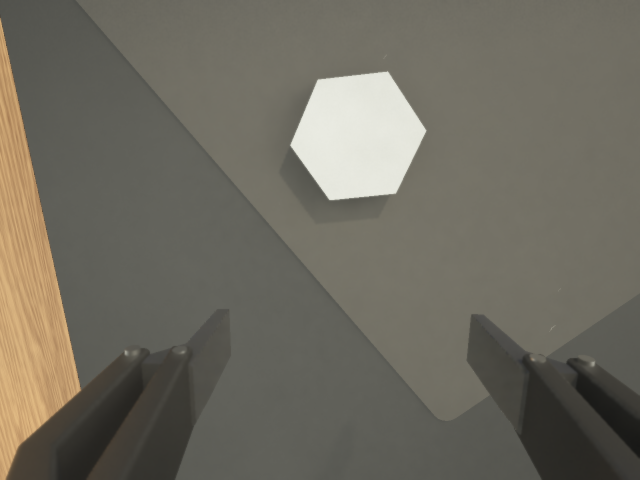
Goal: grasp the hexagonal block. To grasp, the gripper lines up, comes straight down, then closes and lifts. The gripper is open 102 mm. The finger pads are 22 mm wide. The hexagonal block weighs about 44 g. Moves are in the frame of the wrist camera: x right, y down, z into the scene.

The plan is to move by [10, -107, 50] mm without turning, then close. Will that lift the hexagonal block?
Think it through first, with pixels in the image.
Open fingertips: [269, 119] and [452, 121]
Their height above the table: 9 mm
Way in: clear.
The fingers overlap it by 5 mm from their tips.
Width at the pads: 72 mm
Once gripped, the pads press on it about 10° from head-on.
Weight: about 44 g
Center of mass: [356, 138], 9 mm horizontally from the middle of where it's gripped
The pads can hold that.
Answer: Yes
